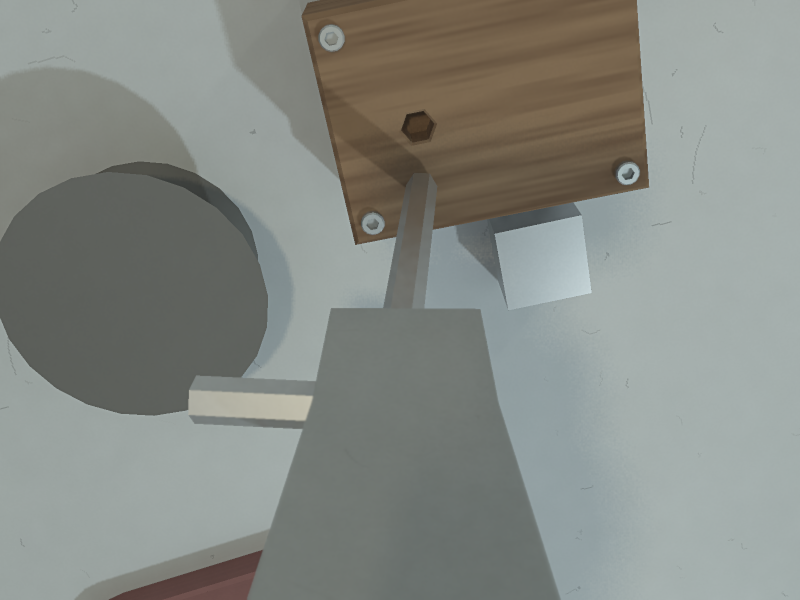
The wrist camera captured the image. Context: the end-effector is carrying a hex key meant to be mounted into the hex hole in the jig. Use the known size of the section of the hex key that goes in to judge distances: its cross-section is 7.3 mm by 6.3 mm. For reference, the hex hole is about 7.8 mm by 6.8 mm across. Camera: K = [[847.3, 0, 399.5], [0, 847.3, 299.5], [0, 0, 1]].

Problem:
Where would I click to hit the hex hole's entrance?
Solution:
(417, 127)
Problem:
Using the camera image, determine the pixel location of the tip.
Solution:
(421, 185)
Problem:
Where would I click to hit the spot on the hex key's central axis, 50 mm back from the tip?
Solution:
(405, 293)
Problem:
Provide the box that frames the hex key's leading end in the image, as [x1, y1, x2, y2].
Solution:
[409, 174, 434, 195]
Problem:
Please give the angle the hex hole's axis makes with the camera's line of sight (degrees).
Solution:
15°
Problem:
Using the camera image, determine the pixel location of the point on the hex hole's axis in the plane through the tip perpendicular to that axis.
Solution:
(418, 129)
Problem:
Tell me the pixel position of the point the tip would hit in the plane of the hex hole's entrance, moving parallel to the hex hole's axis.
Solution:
(421, 182)
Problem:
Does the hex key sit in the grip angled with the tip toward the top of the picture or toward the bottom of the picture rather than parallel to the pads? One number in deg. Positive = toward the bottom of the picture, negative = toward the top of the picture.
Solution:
-4
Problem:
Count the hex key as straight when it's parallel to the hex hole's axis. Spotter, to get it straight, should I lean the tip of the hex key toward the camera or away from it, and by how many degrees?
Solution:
Away from the camera, 3°
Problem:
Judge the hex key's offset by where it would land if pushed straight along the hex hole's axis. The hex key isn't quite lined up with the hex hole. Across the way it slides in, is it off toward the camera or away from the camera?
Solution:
away
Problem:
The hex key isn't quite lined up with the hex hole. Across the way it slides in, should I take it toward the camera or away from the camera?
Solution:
toward
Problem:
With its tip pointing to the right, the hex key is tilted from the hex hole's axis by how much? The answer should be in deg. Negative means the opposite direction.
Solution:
+8
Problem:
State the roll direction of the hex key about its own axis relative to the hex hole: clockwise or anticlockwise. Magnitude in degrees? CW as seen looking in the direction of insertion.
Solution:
Clockwise, 11°
